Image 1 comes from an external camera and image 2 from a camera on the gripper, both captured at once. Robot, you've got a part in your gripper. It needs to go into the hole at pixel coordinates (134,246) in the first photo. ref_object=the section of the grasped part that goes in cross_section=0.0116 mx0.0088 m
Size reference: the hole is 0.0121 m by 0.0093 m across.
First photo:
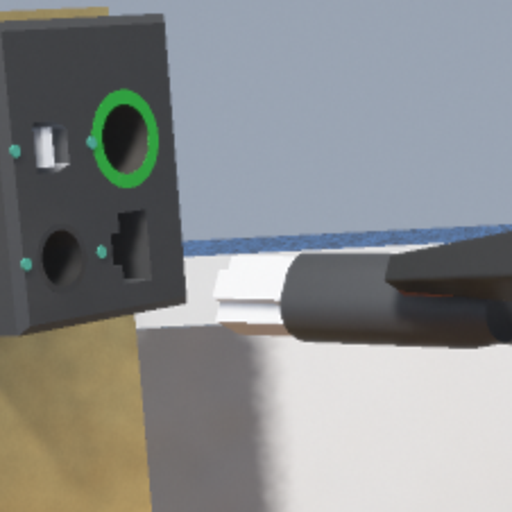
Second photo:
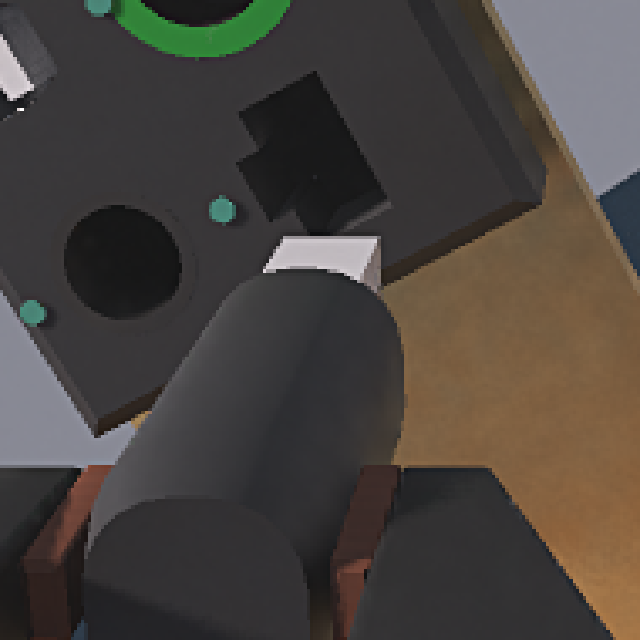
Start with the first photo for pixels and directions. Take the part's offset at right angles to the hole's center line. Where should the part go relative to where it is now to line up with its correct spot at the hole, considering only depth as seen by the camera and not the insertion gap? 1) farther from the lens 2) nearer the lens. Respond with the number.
2

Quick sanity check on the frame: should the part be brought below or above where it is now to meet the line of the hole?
Above

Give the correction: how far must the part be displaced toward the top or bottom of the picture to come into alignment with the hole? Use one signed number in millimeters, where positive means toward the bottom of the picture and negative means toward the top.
-7.9 mm

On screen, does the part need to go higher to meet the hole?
Yes

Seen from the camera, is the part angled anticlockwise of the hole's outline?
No
